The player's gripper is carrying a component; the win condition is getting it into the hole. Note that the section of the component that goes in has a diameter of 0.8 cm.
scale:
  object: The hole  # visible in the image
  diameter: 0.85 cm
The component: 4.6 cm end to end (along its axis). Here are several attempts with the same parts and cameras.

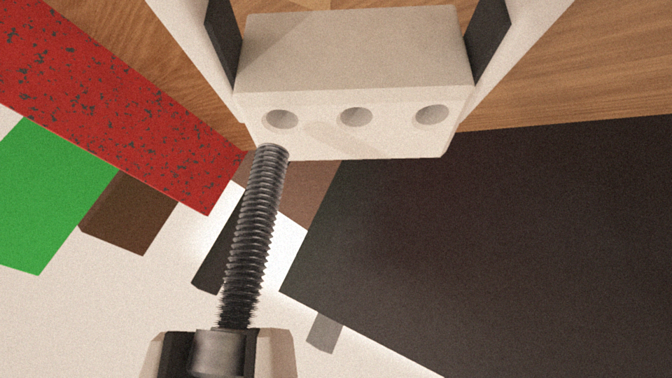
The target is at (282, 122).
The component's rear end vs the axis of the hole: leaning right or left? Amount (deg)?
left, 6 degrees

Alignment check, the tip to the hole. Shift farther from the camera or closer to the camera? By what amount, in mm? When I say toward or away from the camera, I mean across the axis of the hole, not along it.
farther, 4 mm
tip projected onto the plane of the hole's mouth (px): (277, 111)

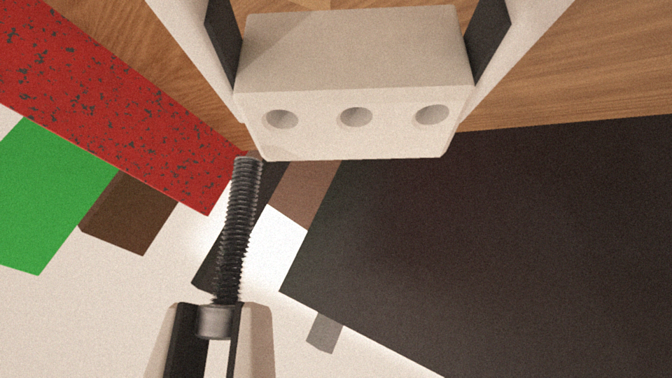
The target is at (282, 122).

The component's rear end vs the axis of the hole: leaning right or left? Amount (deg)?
left, 2 degrees

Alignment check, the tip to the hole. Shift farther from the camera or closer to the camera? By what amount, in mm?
closer, 12 mm
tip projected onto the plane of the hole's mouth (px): (251, 144)
